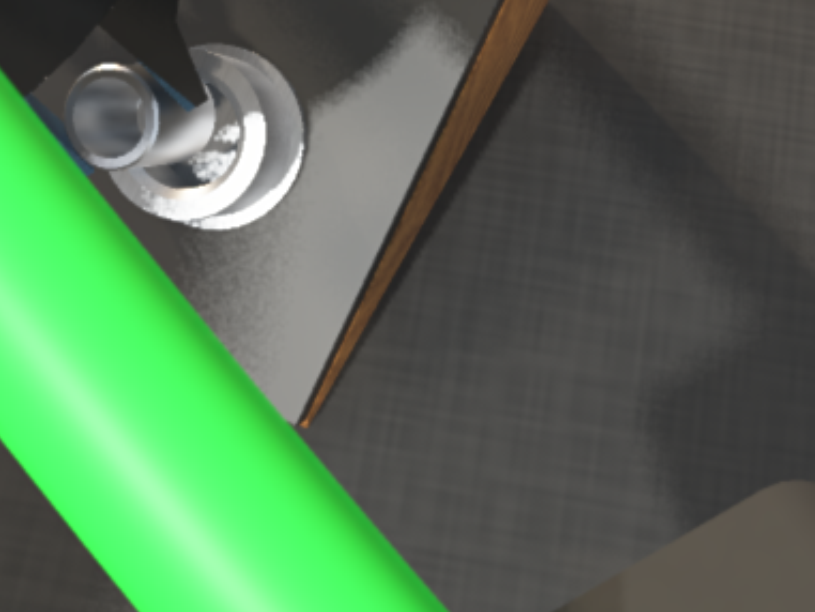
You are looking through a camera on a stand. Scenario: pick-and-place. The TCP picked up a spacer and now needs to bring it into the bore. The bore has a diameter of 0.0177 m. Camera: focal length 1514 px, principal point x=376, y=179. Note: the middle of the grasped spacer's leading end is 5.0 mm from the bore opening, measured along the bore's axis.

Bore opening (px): x=181, y=133
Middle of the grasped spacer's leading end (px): x=170, y=114
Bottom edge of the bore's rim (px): x=175, y=189
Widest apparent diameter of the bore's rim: 113 px
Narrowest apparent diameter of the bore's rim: 107 px
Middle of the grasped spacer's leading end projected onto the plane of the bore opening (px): x=180, y=115
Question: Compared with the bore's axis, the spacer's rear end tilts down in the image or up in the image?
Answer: Down
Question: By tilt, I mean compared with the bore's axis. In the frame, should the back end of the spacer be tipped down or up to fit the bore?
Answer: up
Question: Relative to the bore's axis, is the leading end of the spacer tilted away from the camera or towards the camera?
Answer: Towards
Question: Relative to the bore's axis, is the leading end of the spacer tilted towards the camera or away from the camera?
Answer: Towards
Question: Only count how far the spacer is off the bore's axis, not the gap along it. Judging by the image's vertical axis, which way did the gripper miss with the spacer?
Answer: Up
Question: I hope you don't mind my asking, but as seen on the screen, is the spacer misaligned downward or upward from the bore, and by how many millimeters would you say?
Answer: Upward, 3 mm
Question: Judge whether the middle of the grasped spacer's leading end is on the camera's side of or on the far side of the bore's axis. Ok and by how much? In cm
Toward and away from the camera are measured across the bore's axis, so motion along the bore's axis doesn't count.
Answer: 0.0 cm
